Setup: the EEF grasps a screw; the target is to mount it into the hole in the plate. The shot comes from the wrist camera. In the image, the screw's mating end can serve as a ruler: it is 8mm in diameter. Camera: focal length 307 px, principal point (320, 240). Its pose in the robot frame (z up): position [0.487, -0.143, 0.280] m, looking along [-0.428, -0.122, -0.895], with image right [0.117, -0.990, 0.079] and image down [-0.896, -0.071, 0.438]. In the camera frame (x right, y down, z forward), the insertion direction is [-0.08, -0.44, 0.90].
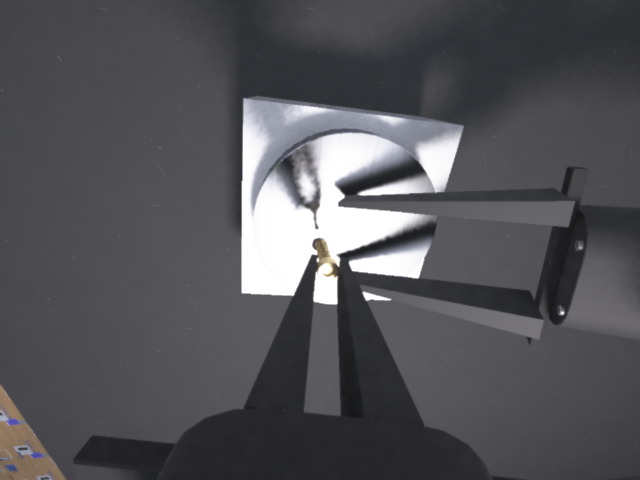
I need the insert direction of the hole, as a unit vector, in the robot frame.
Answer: [0.00, 0.00, -1.00]

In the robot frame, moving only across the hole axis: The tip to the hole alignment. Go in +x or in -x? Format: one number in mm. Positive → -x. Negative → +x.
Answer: 6

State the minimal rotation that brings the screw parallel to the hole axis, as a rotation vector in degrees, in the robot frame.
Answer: [-1, -2, 0]

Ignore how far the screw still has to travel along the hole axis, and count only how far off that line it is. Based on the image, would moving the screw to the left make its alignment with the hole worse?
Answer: No

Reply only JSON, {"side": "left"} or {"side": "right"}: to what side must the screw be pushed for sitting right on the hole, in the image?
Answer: {"side": "left"}

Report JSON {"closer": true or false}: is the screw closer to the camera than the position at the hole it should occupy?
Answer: {"closer": true}

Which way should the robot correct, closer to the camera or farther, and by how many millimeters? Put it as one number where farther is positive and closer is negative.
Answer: +6 mm

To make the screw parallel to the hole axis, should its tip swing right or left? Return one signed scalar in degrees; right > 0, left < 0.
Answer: 1.8

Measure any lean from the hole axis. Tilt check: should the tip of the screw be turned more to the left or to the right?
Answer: right

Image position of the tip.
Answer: (321, 244)

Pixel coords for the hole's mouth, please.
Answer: (319, 244)

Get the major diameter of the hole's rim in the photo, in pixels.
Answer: 13

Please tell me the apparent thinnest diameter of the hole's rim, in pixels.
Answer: 12

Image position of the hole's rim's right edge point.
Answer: (325, 243)

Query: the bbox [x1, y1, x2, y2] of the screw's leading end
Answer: [315, 238, 326, 249]

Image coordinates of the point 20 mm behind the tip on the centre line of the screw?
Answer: (324, 258)

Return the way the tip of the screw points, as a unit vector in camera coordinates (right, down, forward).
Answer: [-0.11, -0.41, 0.91]

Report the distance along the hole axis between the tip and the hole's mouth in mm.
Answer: 12 mm

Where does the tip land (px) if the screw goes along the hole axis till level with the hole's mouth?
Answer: (319, 236)

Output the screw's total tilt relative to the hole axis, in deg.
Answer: 2.3
